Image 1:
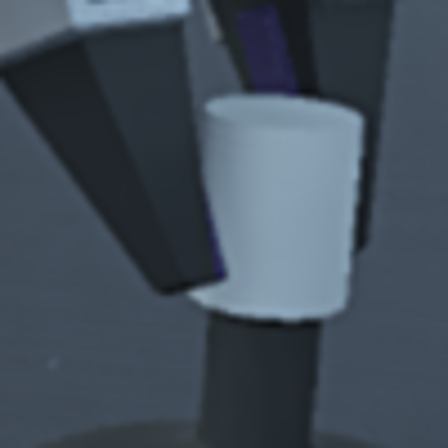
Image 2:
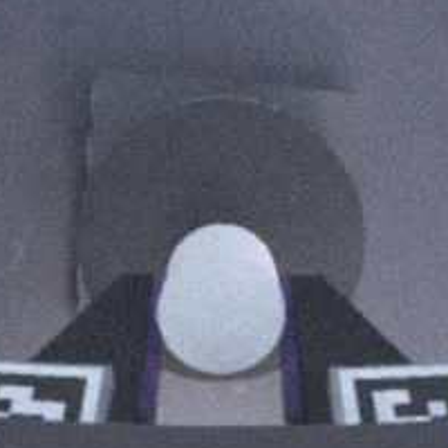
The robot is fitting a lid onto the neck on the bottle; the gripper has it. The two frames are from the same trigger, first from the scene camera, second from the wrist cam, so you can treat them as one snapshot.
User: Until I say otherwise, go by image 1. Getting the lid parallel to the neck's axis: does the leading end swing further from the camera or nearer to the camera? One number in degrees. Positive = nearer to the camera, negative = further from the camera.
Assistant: 0
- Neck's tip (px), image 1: (266, 308)
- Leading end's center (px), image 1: (266, 298)
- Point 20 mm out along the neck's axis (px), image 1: (284, 116)
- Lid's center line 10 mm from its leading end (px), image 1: (275, 202)
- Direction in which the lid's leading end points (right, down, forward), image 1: [-0.09, 0.99, 0.06]
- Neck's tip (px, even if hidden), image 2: (221, 274)
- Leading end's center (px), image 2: (221, 276)
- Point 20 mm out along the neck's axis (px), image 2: (221, 313)
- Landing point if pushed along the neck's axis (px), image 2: (221, 274)
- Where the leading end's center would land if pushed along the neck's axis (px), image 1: (265, 308)
